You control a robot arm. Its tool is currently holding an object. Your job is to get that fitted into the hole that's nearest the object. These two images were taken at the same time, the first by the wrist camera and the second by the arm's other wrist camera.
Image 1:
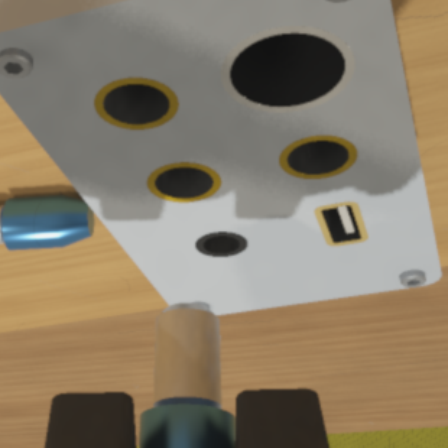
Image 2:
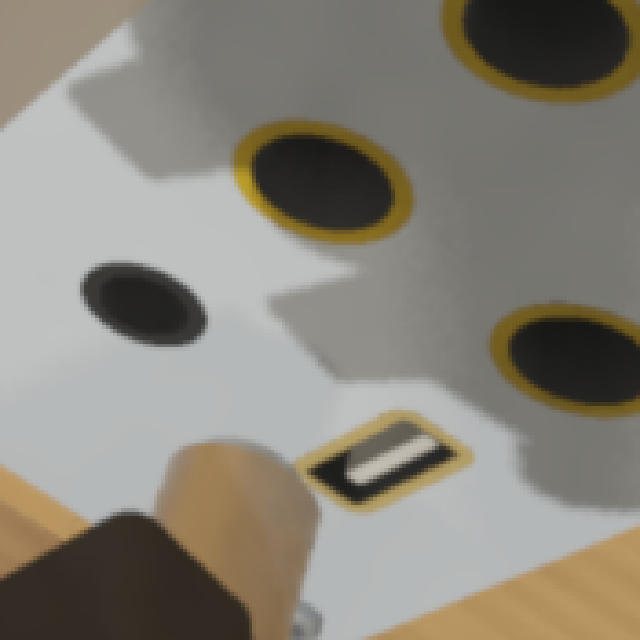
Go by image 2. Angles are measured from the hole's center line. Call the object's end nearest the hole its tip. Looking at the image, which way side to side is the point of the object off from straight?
Right
